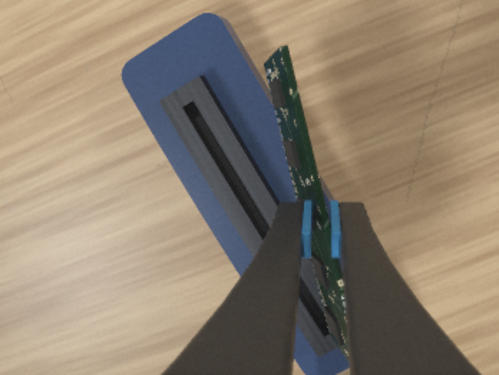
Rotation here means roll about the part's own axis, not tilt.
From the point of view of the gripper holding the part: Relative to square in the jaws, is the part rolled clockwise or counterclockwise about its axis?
counterclockwise
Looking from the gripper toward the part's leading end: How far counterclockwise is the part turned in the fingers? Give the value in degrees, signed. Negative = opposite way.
14
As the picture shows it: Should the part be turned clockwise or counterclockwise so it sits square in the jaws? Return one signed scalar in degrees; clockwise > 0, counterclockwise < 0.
14
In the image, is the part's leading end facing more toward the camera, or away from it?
away
